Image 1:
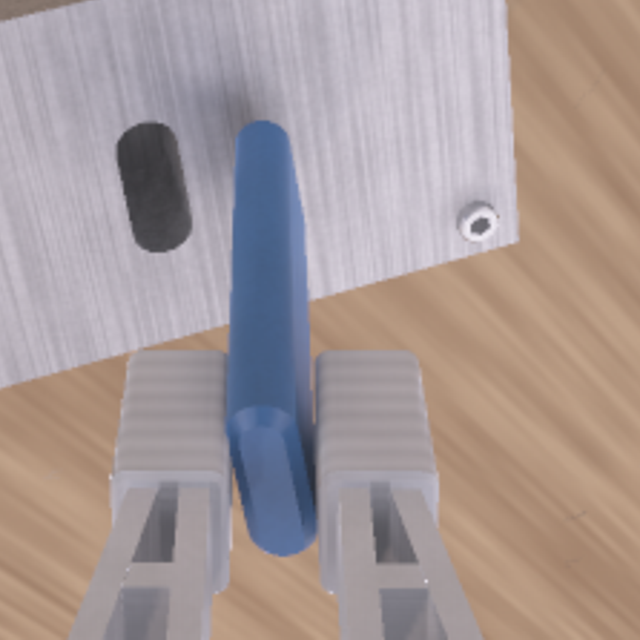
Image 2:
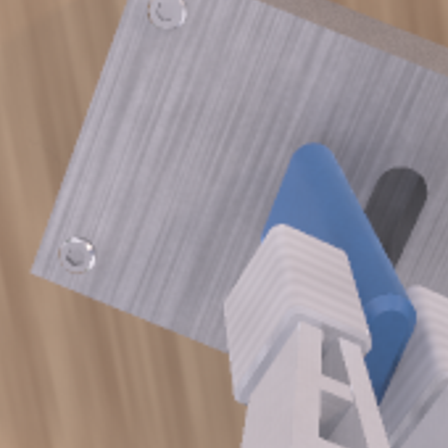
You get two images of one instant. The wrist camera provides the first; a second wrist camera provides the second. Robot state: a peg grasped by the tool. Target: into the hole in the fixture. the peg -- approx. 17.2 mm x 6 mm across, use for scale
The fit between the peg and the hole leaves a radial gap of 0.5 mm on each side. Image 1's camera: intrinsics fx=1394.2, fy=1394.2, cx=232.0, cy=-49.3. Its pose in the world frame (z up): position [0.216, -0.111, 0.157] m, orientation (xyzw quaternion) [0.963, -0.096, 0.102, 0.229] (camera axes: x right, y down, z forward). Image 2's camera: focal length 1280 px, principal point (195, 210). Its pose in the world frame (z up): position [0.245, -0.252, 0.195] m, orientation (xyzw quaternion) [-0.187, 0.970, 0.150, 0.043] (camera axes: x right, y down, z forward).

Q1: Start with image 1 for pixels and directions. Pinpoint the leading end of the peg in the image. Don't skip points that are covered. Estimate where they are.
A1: (270, 179)
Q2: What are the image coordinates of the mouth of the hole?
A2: (154, 188)
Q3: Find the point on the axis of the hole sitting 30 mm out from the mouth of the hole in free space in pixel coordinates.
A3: (215, 370)
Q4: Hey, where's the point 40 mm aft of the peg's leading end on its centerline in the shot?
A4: (272, 446)
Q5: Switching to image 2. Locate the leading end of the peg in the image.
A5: (296, 198)
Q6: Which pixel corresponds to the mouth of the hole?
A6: (384, 229)
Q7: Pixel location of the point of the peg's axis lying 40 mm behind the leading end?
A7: (358, 348)
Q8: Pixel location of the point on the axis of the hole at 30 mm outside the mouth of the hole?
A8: (384, 306)
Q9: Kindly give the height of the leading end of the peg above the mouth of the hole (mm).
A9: 3.4 mm
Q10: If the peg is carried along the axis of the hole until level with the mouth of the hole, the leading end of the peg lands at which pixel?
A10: (297, 192)
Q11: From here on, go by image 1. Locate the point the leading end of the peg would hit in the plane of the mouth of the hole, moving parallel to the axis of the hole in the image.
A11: (262, 162)
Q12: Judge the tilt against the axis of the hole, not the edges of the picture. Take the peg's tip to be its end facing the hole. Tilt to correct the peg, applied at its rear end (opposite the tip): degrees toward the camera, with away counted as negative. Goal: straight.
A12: -4.8°
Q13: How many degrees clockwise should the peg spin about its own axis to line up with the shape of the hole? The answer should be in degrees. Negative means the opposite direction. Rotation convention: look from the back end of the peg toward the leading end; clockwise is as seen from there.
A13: 1.7
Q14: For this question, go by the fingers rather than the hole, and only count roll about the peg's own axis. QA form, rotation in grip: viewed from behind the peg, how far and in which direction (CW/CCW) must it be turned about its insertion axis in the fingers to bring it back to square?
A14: 8.9° CW
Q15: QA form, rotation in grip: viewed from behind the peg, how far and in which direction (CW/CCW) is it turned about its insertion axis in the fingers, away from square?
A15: 8.9° CCW
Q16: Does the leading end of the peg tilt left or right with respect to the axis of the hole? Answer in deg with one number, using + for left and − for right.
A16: -14.3
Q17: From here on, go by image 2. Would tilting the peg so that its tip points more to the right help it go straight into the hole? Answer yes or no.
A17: yes
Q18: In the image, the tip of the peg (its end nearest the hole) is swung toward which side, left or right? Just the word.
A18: left
